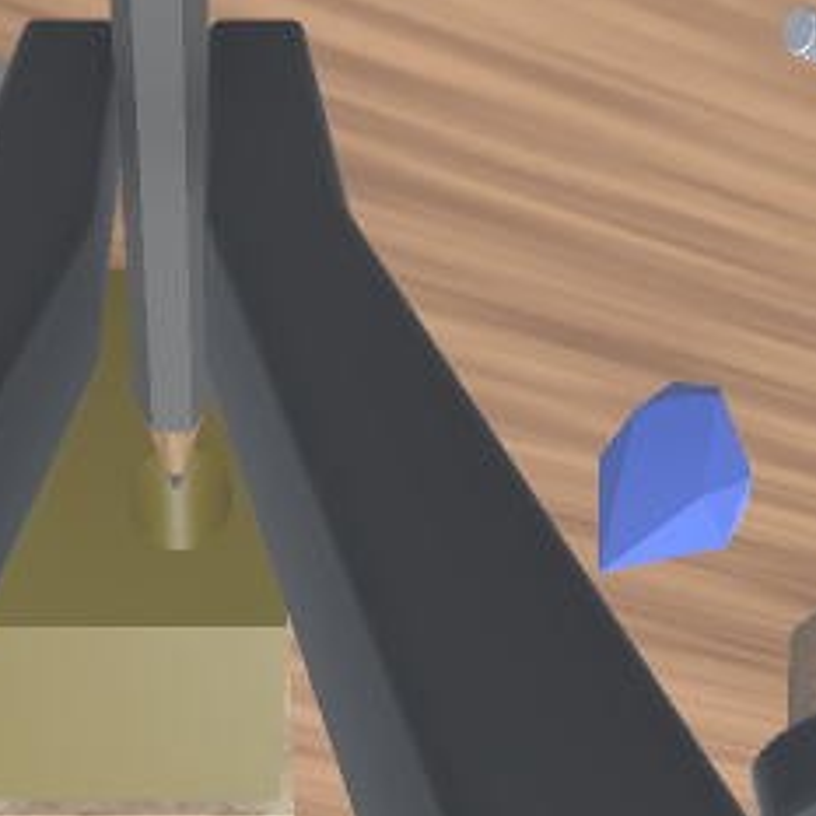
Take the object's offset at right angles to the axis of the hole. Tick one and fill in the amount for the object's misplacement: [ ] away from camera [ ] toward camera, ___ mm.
Away from camera, 1 mm
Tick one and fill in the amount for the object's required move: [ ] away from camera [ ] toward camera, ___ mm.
Toward camera, 1 mm
